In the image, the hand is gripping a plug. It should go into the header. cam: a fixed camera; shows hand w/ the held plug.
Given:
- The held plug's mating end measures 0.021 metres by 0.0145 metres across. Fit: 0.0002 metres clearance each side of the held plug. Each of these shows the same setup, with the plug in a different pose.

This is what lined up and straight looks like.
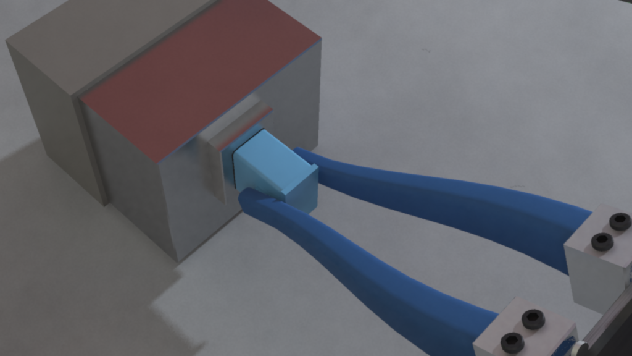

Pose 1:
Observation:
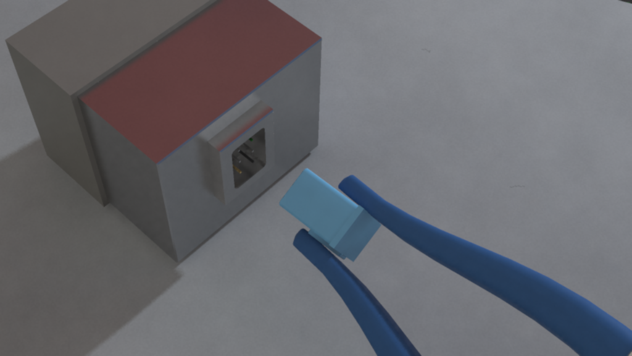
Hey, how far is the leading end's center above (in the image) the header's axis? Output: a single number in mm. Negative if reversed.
2
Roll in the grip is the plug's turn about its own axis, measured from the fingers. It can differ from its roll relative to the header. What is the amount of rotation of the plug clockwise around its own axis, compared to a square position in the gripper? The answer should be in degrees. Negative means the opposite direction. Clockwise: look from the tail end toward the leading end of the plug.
-0.1
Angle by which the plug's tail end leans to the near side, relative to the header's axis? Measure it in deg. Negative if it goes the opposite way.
0.7
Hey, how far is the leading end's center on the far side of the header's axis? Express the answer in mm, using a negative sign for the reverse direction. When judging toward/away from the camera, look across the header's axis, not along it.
-1
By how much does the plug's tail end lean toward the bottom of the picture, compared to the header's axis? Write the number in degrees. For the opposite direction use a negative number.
-1.3
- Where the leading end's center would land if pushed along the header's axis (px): (252, 154)
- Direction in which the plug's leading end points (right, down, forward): [-0.74, -0.54, 0.40]

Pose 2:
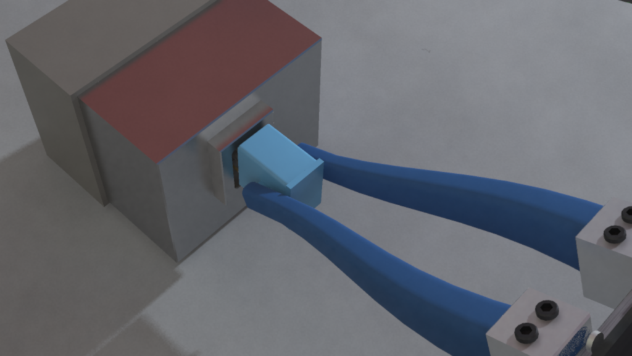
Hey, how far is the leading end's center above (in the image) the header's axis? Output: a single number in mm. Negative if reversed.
2
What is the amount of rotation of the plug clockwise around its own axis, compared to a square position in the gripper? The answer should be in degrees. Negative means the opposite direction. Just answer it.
0.0
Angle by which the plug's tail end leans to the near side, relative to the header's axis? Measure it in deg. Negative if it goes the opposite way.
0.0
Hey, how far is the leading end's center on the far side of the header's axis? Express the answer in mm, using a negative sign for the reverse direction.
-2
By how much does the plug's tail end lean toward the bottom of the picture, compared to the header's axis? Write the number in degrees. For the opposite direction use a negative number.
0.0
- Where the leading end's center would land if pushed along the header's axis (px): (251, 152)
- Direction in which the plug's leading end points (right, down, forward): [-0.73, -0.57, 0.39]

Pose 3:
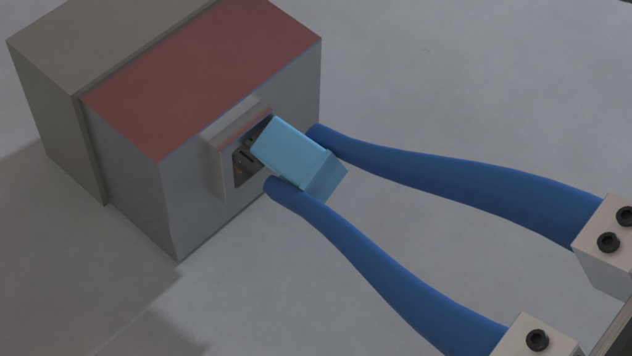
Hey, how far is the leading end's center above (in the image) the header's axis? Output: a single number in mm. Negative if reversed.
9
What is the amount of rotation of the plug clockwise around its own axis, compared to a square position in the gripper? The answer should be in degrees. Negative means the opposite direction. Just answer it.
-8.8
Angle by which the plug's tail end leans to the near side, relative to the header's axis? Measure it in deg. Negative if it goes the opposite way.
-1.5
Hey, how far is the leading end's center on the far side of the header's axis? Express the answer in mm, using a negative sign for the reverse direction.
1
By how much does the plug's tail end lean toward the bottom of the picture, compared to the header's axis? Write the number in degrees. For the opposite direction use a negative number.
-2.7
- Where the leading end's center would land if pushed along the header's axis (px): (267, 138)
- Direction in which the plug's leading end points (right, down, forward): [-0.76, -0.53, 0.36]

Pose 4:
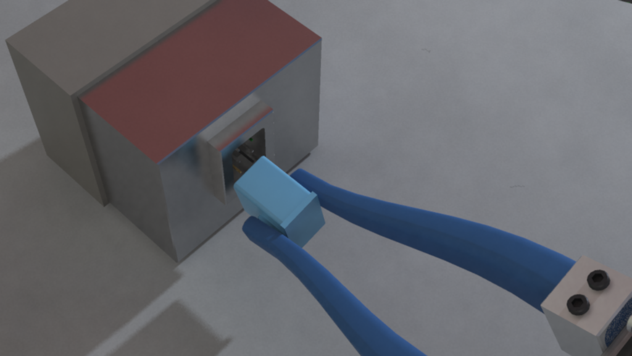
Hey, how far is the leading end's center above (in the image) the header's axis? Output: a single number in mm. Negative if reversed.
-5
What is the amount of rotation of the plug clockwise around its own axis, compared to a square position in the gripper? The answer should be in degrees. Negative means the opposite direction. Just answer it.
0.0
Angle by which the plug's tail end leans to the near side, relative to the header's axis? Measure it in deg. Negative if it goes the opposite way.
0.0
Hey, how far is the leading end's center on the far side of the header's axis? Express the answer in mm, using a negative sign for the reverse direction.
4
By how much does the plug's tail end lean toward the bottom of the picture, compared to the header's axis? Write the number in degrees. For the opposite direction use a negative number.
0.0
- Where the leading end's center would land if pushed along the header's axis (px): (243, 175)
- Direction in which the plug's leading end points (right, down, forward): [-0.73, -0.57, 0.39]

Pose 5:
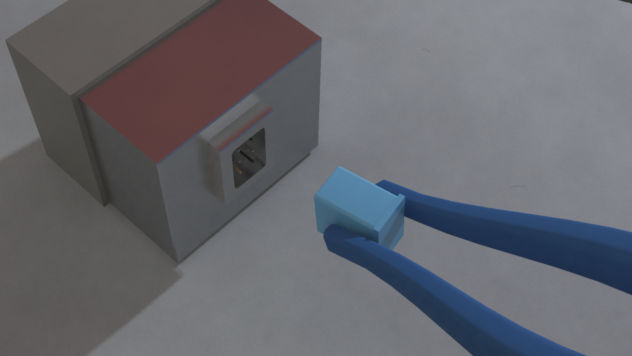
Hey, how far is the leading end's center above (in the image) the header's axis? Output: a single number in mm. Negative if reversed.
6
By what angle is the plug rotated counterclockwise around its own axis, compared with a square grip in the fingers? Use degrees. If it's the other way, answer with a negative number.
3.2
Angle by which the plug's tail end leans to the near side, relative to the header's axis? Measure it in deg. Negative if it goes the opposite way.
-0.9
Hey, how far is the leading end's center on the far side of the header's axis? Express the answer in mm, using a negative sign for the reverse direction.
1
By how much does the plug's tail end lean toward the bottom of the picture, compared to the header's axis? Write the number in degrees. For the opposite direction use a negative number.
-9.1
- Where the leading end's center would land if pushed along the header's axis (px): (261, 146)
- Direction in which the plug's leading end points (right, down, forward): [-0.82, -0.44, 0.37]

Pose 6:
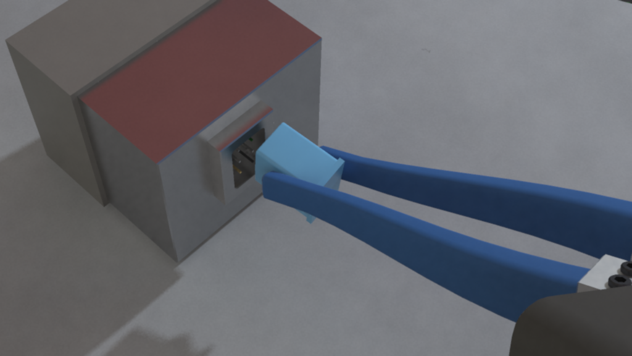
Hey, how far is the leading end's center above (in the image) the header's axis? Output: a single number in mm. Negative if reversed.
6
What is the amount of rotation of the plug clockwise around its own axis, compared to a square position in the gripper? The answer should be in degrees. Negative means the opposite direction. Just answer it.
-28.4
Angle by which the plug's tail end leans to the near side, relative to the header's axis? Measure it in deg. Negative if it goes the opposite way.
-10.3
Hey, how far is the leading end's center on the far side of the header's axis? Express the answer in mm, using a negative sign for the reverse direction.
-4
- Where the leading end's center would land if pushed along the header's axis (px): (256, 141)
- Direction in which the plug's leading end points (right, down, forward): [-0.80, -0.57, 0.22]

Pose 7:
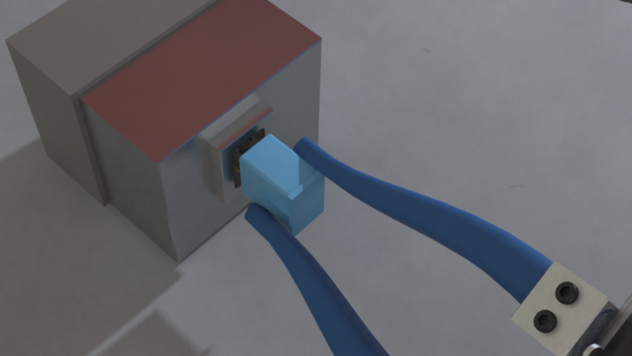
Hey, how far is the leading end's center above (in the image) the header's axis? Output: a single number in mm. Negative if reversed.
0
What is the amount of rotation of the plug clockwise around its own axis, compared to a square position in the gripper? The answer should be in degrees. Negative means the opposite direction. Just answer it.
30.4
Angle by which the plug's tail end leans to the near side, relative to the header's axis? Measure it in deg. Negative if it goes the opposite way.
0.3
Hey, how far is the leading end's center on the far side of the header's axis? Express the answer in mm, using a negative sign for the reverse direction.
0
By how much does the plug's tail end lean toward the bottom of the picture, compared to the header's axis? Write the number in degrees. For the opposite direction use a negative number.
0.0
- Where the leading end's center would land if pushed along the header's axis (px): (249, 158)
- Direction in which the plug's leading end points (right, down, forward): [-0.73, -0.56, 0.39]
